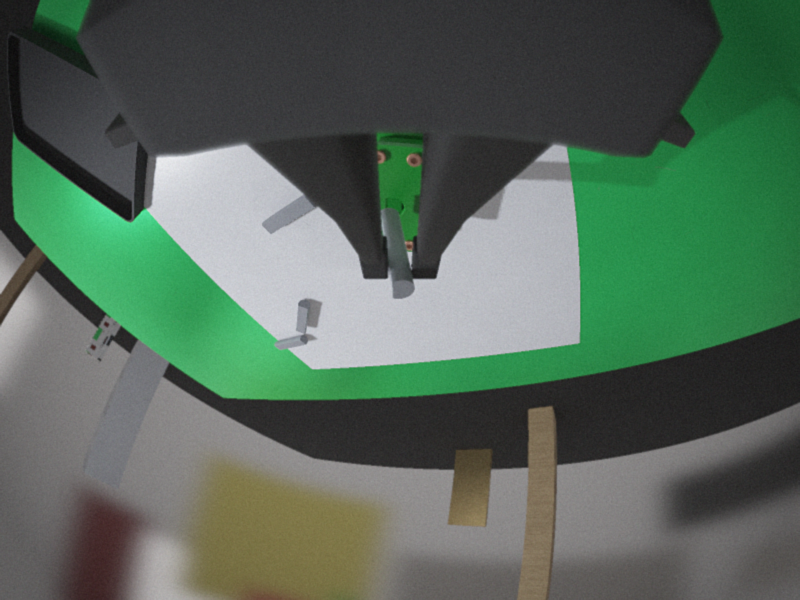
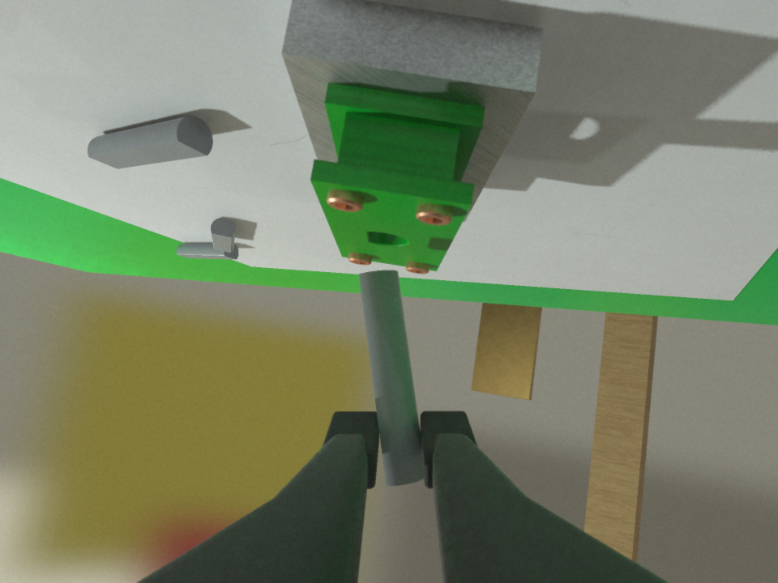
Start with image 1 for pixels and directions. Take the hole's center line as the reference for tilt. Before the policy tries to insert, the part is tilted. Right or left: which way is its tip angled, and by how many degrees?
Left, 16 degrees
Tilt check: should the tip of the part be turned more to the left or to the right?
right
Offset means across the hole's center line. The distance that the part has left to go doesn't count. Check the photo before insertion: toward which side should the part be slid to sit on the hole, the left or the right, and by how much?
The right, 0.7 mm
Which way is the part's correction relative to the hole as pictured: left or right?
Right
